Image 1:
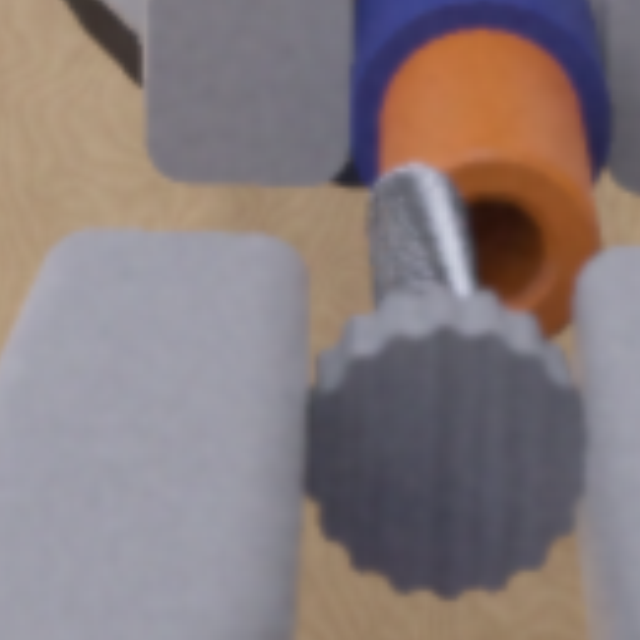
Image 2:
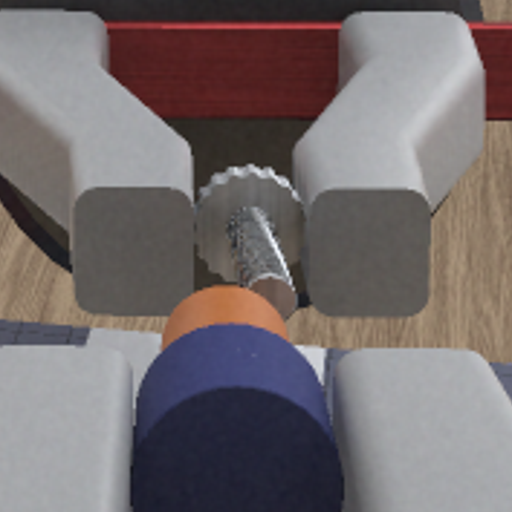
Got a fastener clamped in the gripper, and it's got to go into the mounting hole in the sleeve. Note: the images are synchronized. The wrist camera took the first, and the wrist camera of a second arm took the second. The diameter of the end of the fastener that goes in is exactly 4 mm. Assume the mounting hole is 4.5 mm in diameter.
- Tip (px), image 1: (415, 209)
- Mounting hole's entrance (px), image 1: (492, 255)
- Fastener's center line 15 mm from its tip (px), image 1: (432, 347)
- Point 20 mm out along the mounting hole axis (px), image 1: (510, 461)
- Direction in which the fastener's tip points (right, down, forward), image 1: [0.01, -0.17, 0.99]
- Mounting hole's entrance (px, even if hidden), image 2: (224, 346)
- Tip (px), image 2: (269, 300)
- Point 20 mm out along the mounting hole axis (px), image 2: (219, 280)
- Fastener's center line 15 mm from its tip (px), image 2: (255, 249)
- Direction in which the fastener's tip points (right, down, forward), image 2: [0.01, 0.14, -0.99]
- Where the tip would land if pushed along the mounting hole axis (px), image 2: (271, 309)
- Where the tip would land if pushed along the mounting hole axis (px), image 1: (414, 189)
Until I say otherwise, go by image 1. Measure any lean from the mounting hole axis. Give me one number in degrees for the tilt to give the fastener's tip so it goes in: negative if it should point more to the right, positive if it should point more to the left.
-2°
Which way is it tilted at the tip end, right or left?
left
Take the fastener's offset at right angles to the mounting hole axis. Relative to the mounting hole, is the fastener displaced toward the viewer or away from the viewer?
Toward the viewer
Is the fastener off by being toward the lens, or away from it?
Toward the lens, 3 mm.
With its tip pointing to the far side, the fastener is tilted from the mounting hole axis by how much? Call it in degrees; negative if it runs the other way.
1
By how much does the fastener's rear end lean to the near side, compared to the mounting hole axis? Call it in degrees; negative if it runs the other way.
1
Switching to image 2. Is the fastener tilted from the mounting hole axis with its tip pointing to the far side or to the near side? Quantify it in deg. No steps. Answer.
2° to the far side
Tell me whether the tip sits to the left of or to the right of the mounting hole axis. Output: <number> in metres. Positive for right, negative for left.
0.004
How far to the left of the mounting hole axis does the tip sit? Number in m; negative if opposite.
-0.004
